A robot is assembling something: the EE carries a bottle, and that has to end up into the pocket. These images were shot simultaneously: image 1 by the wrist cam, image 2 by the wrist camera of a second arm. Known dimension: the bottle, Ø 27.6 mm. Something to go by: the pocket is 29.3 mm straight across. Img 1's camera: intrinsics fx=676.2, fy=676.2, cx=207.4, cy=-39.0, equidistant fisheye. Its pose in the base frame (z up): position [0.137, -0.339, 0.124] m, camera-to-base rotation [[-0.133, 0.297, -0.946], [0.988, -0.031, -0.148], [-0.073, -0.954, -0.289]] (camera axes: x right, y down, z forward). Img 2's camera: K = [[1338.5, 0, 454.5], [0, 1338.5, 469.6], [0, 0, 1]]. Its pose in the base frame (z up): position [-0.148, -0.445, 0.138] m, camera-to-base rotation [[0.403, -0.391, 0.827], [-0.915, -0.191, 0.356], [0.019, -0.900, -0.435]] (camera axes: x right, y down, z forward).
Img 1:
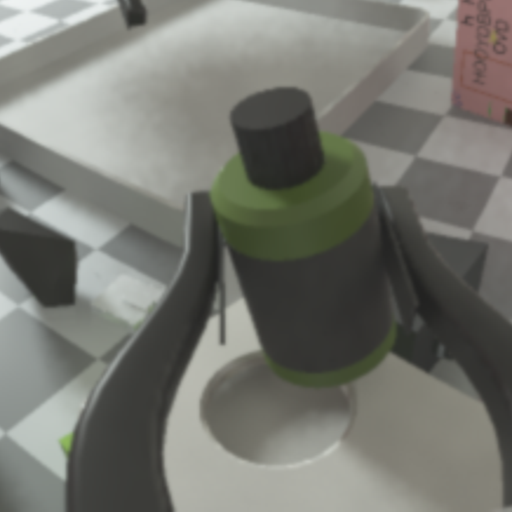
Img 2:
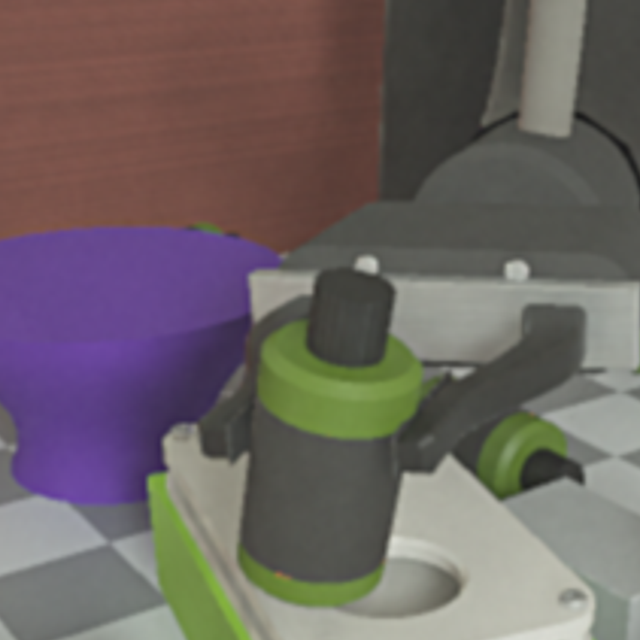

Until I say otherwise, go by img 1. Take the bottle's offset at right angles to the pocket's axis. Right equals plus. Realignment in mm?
-10 mm
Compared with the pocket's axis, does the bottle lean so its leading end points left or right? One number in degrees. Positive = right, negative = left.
11
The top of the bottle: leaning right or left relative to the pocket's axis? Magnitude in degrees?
11 degrees left
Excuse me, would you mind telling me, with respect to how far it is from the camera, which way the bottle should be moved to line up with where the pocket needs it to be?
Nearer the camera
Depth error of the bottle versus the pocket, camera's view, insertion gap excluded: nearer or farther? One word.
farther
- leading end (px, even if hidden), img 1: (330, 342)
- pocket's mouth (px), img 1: (278, 404)
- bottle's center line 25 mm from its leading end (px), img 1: (308, 257)
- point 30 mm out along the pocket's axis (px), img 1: (276, 306)
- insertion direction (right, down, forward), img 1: [0.07, 0.95, 0.29]
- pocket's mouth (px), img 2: (387, 575)
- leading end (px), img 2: (309, 569)
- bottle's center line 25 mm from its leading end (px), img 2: (327, 456)
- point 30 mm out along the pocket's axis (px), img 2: (387, 434)
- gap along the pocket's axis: 5 mm
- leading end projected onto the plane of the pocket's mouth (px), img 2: (310, 594)
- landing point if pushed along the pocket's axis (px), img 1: (329, 358)
